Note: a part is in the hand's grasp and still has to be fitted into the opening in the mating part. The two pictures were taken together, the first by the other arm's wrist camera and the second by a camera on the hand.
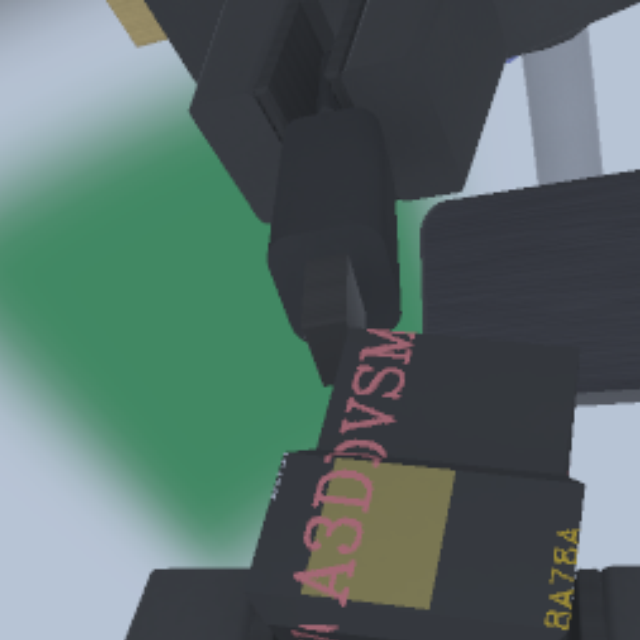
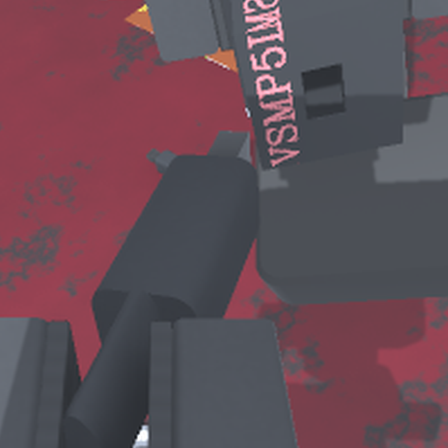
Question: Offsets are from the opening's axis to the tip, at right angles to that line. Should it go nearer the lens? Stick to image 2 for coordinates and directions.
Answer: Yes

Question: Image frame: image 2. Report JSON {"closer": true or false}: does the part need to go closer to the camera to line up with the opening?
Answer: {"closer": true}

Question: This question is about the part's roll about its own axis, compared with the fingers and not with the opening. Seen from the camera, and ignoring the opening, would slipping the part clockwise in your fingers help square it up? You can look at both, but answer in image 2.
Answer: Yes

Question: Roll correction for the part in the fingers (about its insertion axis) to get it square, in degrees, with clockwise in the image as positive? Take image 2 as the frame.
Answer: 7°

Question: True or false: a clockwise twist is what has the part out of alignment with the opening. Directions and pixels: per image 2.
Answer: True

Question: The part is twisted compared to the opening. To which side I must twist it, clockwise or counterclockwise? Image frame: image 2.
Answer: Counterclockwise

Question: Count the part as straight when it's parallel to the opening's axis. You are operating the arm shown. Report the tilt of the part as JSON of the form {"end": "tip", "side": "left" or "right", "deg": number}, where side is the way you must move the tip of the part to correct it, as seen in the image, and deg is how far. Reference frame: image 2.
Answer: {"end": "tip", "side": "left", "deg": 15}

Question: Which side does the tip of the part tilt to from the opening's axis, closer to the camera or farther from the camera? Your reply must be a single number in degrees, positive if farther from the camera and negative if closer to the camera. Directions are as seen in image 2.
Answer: 14

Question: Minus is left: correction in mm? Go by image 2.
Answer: 10.8 mm

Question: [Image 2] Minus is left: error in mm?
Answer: -10.8 mm

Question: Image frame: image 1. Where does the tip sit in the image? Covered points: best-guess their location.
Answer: (334, 355)

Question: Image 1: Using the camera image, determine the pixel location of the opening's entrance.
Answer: (471, 417)

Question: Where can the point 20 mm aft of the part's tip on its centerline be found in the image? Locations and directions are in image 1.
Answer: (338, 229)

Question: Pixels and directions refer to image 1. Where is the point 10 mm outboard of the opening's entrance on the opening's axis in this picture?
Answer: (488, 325)

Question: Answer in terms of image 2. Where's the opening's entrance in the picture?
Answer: (324, 93)

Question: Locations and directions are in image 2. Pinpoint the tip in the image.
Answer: (236, 152)

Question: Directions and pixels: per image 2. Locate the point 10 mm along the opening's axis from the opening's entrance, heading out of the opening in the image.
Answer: (333, 154)

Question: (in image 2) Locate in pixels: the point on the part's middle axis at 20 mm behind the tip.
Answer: (188, 251)

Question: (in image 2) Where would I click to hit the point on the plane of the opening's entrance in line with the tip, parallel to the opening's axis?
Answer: (235, 145)

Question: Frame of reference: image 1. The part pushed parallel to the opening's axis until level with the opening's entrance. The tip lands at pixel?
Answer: (330, 367)

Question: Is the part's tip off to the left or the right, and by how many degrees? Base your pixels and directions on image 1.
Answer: The right, 10°

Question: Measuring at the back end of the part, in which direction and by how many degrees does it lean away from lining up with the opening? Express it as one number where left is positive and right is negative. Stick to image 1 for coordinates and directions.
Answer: +10°
